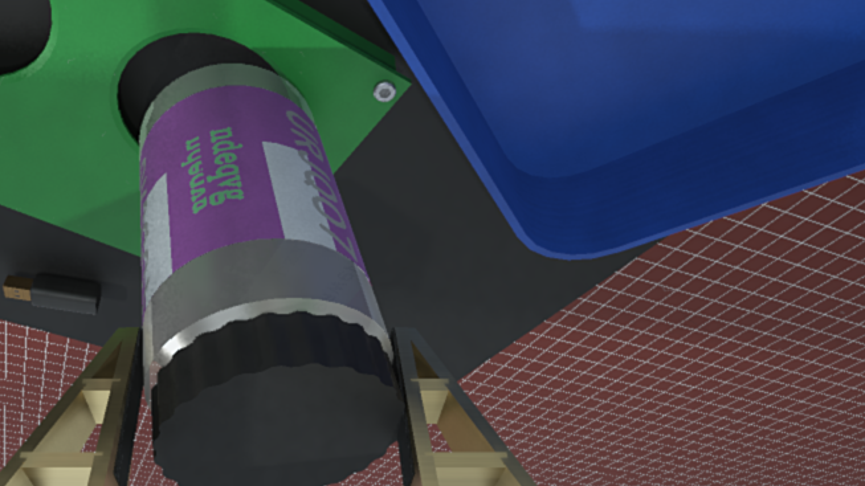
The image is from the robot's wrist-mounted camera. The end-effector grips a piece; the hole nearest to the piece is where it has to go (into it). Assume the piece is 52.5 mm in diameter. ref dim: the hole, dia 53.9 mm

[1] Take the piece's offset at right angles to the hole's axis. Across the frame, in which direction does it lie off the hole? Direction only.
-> right

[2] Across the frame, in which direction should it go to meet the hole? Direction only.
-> left

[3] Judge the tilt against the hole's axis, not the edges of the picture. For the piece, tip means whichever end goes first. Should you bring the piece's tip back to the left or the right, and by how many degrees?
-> The right, 10°

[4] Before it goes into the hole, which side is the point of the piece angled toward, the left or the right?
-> It's angled toward the left.

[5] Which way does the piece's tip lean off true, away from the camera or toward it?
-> Away

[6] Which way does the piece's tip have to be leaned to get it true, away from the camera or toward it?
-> Toward
